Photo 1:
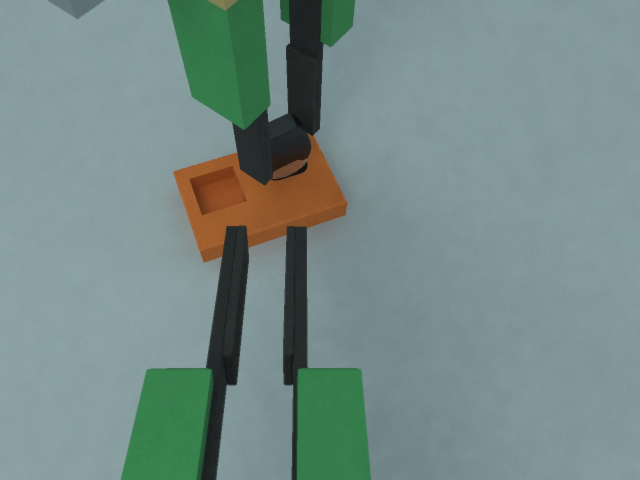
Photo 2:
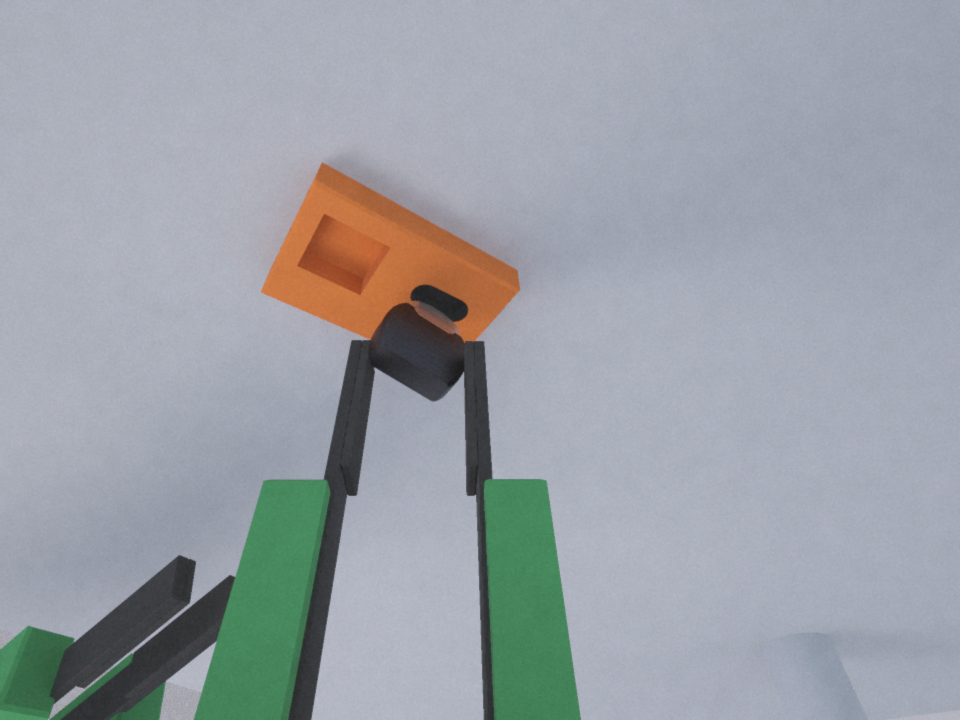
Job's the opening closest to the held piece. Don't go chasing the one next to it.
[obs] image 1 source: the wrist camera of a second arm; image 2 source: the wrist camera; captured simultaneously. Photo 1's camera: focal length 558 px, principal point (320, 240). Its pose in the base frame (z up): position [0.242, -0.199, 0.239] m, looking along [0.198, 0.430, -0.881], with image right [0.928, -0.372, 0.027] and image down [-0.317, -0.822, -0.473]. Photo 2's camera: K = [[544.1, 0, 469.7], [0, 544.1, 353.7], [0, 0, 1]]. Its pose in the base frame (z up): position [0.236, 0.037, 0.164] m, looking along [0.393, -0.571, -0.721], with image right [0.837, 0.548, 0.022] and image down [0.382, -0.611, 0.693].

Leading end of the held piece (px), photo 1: (288, 171)
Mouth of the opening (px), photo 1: (286, 168)
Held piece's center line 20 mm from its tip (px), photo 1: (277, 146)
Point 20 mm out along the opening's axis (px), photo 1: (285, 140)
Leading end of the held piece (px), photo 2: (434, 313)
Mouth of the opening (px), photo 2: (439, 303)
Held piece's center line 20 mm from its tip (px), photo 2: (419, 350)
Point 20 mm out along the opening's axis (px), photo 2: (438, 347)
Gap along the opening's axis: 1.9 mm
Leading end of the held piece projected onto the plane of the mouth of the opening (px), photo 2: (434, 309)
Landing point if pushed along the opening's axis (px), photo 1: (288, 173)
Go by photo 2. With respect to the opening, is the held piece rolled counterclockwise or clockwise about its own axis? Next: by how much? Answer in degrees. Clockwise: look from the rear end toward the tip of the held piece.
Counterclockwise, 1 deg
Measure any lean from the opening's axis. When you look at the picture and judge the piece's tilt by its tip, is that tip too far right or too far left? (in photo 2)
The tip is too far right.
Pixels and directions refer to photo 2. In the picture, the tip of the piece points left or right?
right
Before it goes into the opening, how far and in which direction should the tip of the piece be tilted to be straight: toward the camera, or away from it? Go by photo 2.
7° toward the camera
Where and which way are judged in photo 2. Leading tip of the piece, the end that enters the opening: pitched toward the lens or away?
Away
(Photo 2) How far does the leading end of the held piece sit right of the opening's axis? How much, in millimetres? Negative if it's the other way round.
-1.6
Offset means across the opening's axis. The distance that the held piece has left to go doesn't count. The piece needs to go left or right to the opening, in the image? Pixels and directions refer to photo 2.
Right
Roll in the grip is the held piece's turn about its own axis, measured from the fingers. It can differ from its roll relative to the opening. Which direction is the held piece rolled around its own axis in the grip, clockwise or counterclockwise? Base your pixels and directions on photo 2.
Clockwise
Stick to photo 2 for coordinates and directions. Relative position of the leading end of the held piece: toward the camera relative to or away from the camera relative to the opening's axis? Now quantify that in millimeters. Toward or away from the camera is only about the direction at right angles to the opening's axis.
Away, 2.5 mm
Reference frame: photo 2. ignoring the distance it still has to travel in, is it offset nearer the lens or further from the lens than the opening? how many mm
further from the lens, 2.5 mm
